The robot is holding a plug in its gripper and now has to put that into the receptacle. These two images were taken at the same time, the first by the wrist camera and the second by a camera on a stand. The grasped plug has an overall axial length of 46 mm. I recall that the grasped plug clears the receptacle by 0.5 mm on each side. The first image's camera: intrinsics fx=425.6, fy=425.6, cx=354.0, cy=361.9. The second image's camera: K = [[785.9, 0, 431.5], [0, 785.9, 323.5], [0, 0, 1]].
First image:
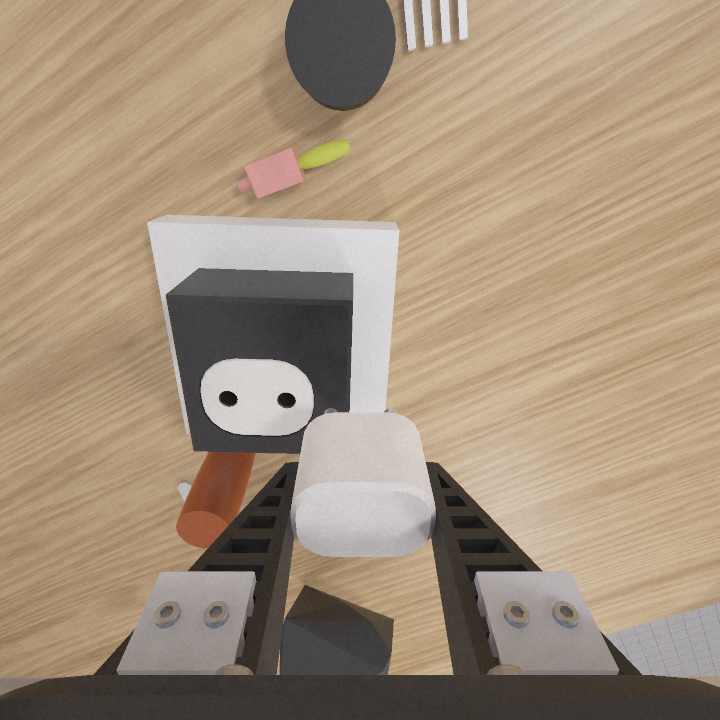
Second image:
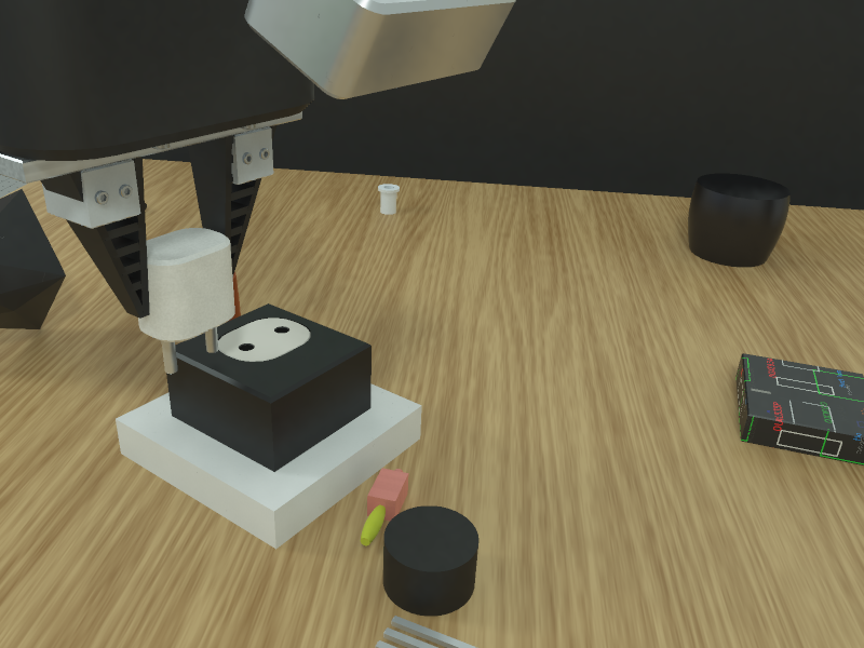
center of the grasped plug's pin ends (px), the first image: (360, 412)
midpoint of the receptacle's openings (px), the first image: (257, 399)
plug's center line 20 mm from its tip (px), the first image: (361, 452)
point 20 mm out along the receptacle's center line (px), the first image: (243, 437)
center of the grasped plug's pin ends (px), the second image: (192, 361)
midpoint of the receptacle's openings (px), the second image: (264, 338)
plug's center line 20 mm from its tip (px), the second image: (187, 311)
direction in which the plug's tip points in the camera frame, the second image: [-0.05, 0.89, 0.46]
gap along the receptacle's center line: 3.9 mm
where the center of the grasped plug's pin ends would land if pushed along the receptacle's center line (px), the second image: (193, 370)
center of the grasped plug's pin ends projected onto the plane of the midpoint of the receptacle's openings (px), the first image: (360, 406)

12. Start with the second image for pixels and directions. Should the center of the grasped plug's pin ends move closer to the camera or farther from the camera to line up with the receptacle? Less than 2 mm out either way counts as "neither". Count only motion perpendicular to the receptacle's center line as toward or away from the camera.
farther

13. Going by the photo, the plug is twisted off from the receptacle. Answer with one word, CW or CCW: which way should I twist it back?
CW

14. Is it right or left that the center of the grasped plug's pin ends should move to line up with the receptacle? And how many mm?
27.0 mm right

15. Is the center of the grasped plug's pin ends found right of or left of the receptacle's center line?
left
